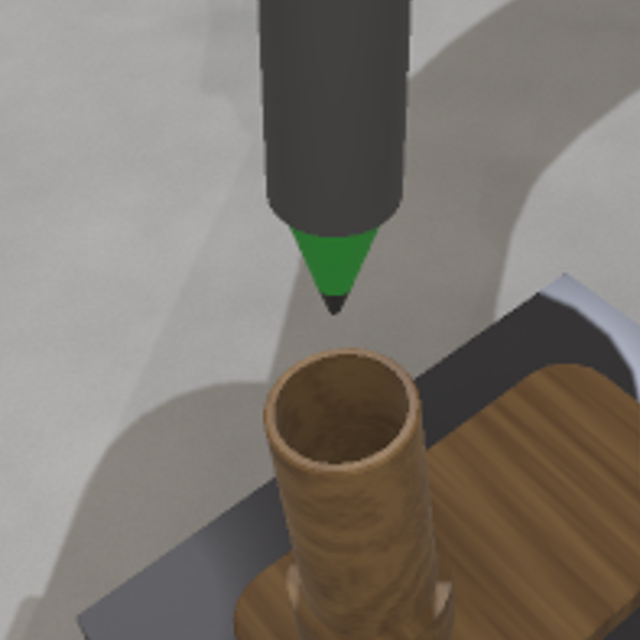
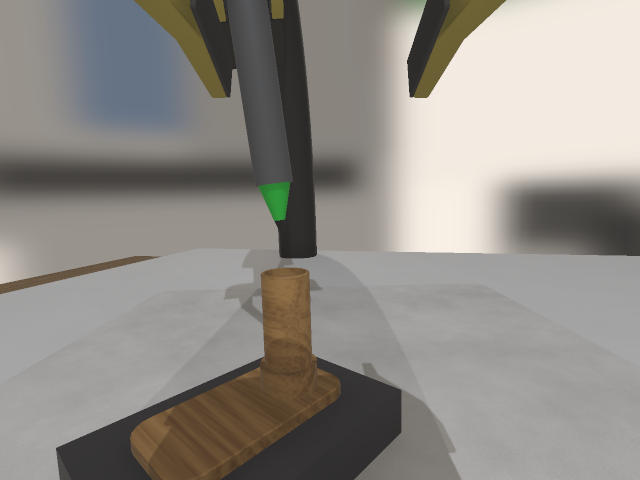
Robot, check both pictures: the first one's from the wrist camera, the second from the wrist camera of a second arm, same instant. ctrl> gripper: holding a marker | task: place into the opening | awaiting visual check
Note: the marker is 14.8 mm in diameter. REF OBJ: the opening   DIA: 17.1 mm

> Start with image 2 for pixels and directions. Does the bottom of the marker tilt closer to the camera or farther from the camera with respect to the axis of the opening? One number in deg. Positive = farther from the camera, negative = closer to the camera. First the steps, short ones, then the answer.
Bottom at (281, 231)
50 mm back along its center line: (261, 101)
If it were straight, that would be at (276, 101)
The difference has a component of 0.5 px closer to the camera
At about 0.74 px/mm, that's 0.5 / 0.74 = 0.7 mm
Its rear end leans asin(0.7 / 50) = 1° that way, so its bottom points farther from the camera
Final answer: 1
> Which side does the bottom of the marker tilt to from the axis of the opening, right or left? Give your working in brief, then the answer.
Bottom at (281, 231)
50 mm back along its center line: (261, 101)
If it were straight, that would be at (276, 101)
The difference has a component of 14.4 px left
At about 2.65 px/mm, that's 14.4 / 2.65 = 5.4 mm
Its rear end leans asin(5.4 / 50) = 6° that way, so its bottom points right
Final answer: right
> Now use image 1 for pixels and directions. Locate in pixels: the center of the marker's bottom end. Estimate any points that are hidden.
(334, 310)
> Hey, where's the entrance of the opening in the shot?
(341, 406)
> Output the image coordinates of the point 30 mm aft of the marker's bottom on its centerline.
(334, 109)
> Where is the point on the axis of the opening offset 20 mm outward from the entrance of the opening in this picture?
(322, 297)
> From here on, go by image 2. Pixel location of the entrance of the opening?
(285, 272)
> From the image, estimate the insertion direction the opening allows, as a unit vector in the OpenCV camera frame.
[0.03, 0.99, 0.12]
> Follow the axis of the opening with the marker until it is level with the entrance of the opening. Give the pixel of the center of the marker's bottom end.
(283, 272)
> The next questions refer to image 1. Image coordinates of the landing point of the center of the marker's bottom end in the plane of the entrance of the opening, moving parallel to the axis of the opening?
(349, 399)
